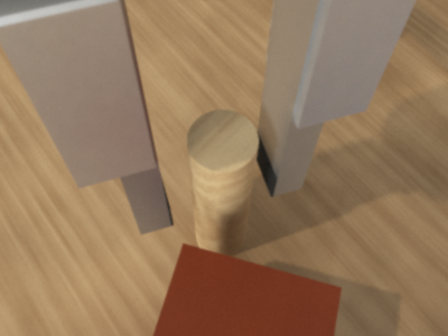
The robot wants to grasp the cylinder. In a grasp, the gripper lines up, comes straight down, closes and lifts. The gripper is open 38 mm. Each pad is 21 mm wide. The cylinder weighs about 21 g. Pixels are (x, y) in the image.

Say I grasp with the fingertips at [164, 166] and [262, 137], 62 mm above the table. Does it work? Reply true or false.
true
